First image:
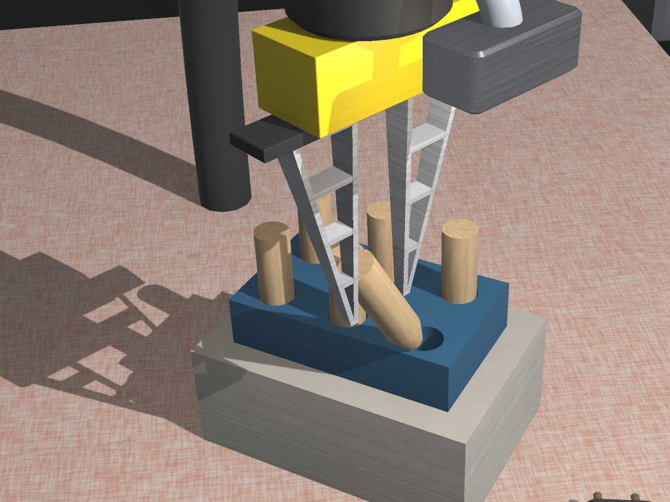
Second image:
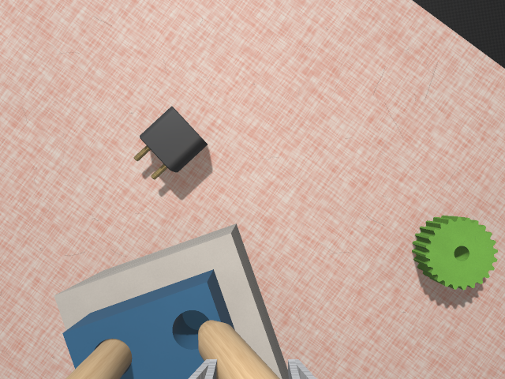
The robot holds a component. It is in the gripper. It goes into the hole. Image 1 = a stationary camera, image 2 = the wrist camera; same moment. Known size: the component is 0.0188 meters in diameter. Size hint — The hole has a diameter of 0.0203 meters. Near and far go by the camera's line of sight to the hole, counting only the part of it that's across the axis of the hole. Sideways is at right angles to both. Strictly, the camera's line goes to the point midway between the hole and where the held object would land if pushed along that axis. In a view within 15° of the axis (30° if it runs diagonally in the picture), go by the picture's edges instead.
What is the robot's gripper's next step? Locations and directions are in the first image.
Tilt the component's back end 23° right and 17° to the far side, pivoting on its tip. Move the component 5.9 mm right and 7.3 mm to the far side. Then slide it straight in.
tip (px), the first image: (411, 340)
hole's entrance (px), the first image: (423, 338)
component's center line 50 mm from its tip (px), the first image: (369, 283)
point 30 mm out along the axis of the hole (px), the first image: (423, 289)
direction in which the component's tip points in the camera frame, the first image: [0.45, 0.58, 0.68]
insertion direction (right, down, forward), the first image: [0.04, 0.83, 0.55]
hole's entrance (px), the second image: (192, 329)
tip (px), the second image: (209, 331)
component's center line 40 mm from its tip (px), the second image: (244, 377)
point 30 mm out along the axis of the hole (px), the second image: (179, 358)
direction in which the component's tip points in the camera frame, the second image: [-0.47, -0.09, 0.88]
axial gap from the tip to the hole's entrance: 4.5 mm
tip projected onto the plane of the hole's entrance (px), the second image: (210, 327)
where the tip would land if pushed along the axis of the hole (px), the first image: (411, 347)
